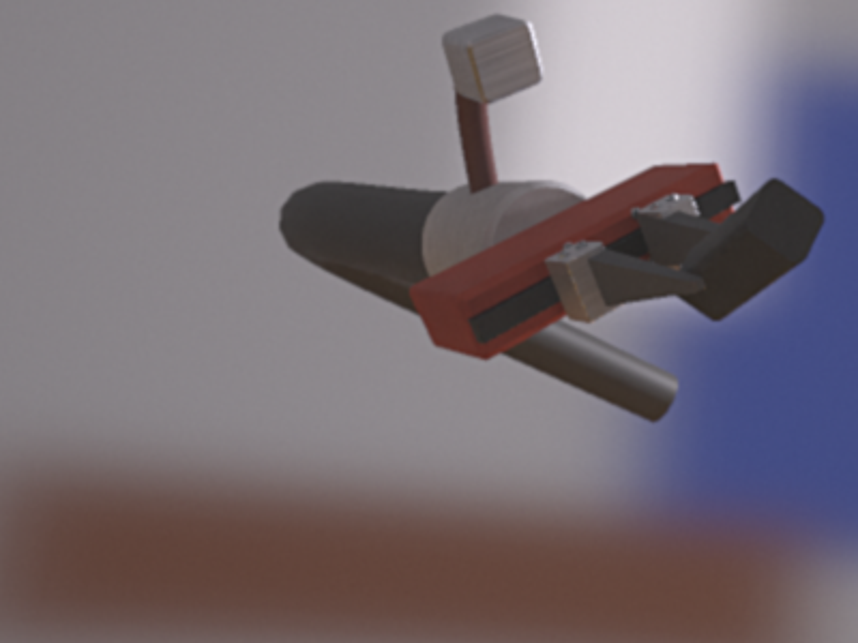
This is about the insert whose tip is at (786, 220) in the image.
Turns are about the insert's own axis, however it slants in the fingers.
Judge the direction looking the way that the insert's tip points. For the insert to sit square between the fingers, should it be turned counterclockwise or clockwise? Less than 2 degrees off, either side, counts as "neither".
Counterclockwise

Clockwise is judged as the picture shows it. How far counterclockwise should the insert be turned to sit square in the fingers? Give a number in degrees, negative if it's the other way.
-26

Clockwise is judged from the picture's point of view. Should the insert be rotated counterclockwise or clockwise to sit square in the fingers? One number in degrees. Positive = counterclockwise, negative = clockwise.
-26

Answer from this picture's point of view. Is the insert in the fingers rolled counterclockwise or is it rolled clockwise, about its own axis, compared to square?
Counterclockwise
